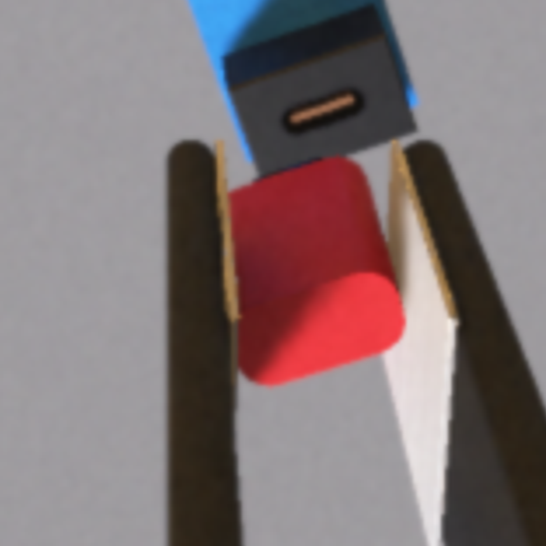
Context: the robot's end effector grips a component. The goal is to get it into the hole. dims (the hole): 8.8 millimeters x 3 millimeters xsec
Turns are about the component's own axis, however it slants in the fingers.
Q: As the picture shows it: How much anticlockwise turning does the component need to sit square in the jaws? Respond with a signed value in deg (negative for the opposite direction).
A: -20
